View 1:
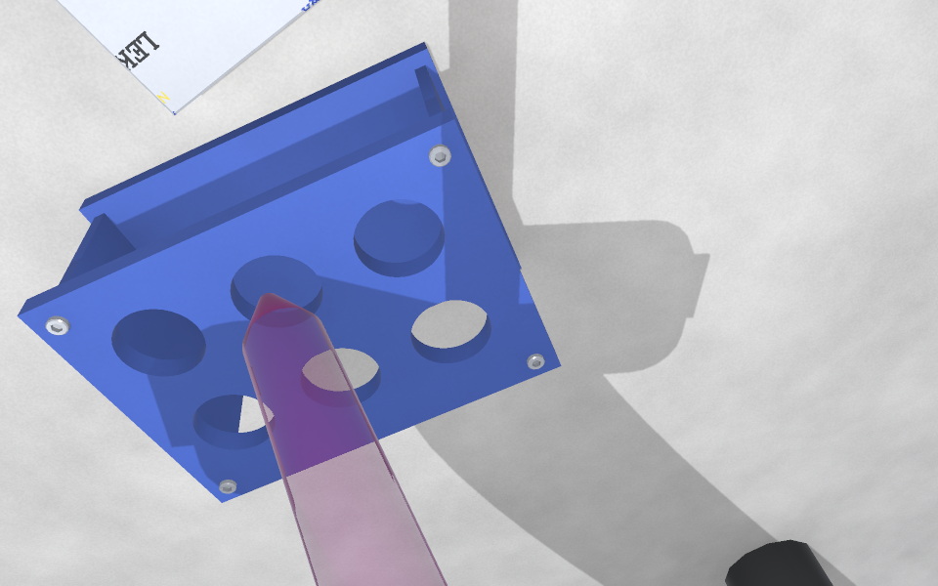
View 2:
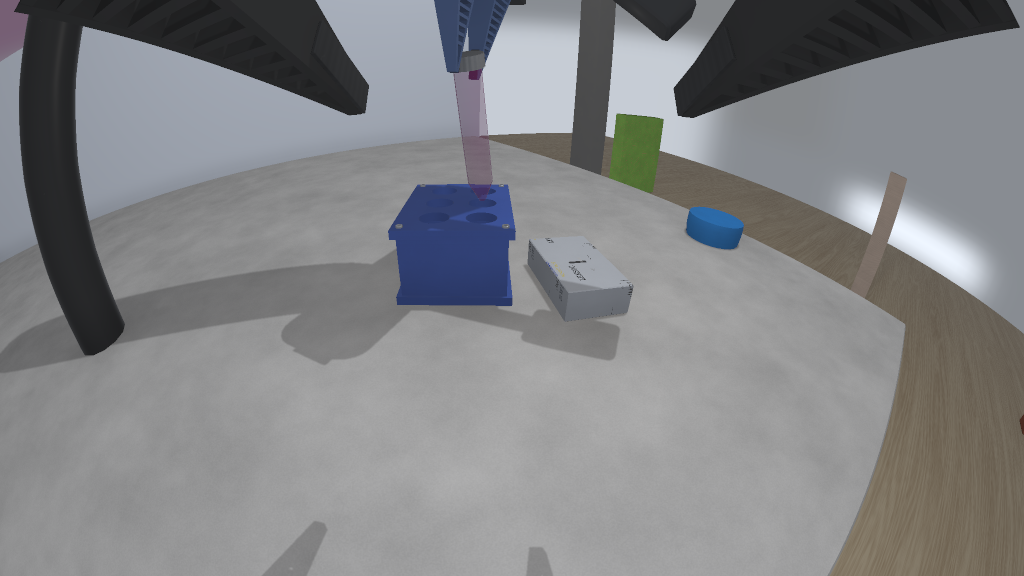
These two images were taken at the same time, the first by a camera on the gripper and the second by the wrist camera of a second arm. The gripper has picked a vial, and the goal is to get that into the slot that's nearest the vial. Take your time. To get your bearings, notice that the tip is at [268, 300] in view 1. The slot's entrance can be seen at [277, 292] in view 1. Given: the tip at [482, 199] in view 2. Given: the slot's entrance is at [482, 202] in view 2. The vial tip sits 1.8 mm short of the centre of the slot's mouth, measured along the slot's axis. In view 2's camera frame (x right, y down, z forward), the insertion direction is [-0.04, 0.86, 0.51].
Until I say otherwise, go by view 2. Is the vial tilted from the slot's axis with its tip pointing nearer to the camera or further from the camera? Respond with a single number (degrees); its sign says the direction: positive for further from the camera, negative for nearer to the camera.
14.6

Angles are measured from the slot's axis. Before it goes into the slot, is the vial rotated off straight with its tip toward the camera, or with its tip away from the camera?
It's rotated with its tip away from the camera.

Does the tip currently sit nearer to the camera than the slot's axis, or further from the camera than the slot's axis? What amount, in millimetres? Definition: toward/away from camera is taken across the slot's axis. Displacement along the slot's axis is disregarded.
Further, 1.9 mm

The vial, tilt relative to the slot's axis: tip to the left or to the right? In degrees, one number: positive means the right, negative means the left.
6.4

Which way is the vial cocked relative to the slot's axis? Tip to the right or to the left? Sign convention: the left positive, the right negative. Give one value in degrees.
-6.4

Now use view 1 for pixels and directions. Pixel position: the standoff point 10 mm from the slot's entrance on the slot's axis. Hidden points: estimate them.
[274, 321]

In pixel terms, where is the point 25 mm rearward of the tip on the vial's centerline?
[297, 373]

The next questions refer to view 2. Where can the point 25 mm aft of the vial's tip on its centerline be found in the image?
[478, 167]

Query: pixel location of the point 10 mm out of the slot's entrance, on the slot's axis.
[482, 189]

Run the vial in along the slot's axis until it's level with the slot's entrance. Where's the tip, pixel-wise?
[482, 202]

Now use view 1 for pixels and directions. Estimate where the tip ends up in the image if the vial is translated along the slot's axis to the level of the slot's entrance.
[269, 295]

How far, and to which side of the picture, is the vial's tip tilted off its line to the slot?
15.5° to the left

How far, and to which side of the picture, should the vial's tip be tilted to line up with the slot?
15.5° to the right
